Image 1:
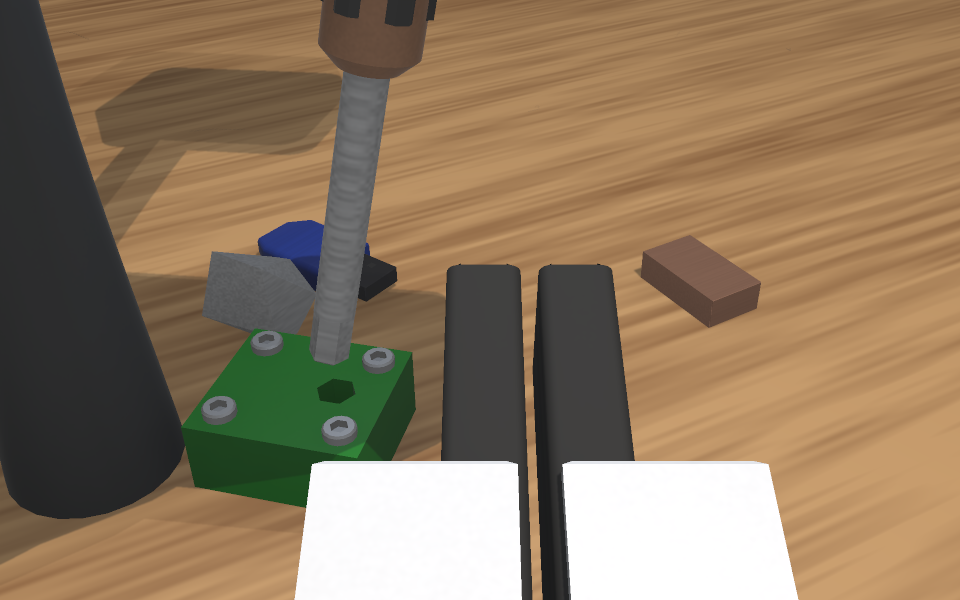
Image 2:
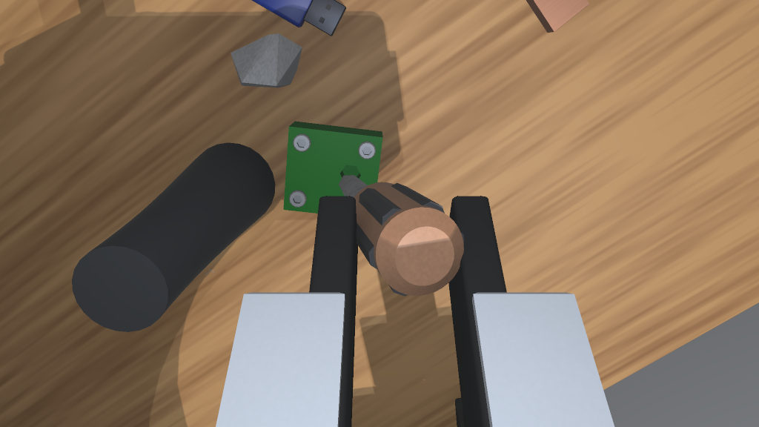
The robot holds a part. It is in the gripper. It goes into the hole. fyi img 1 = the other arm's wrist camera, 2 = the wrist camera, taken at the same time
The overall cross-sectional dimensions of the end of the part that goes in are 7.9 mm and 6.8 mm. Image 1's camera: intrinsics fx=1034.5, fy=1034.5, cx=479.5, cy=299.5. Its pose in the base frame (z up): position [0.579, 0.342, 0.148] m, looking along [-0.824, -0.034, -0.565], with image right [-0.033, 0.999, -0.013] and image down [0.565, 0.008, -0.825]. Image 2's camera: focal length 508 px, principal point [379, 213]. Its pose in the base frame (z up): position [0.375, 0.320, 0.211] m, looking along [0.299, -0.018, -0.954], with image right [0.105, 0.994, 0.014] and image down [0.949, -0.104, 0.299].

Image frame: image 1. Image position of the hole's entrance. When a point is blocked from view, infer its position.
[336, 391]
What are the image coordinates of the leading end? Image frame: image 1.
[328, 355]
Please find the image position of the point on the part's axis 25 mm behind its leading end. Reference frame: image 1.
[344, 242]
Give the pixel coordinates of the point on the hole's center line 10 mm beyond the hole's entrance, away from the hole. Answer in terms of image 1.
[331, 351]
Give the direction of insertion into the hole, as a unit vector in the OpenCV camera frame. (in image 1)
[0.01, 0.82, 0.57]
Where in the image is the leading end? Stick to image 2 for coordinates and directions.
[348, 184]
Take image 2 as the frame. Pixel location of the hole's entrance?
[350, 174]
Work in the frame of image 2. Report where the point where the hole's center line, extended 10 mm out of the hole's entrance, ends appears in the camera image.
[349, 180]
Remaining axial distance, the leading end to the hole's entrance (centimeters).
0.99 cm
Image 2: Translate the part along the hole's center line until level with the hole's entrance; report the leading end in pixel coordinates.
[349, 177]
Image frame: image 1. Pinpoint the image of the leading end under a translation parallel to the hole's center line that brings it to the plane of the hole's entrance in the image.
[333, 395]
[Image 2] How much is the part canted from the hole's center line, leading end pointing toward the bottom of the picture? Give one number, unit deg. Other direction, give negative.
6
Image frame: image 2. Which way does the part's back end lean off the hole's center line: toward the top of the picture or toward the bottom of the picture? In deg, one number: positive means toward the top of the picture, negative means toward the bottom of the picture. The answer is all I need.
6
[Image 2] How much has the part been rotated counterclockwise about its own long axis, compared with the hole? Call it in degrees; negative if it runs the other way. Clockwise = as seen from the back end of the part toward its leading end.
7
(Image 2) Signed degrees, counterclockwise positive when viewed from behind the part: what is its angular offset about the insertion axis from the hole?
+7
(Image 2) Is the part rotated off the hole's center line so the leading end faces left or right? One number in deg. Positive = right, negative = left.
-11
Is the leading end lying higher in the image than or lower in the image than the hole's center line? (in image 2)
lower
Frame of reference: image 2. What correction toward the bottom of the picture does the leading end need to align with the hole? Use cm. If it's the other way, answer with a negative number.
-0.14
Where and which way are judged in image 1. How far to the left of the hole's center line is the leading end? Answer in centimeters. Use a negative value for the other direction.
0.07
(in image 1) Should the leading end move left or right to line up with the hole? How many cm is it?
0.07 cm right
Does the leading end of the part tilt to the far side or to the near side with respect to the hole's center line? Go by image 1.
near side
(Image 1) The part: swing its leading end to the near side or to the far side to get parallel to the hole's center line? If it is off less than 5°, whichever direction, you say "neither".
neither
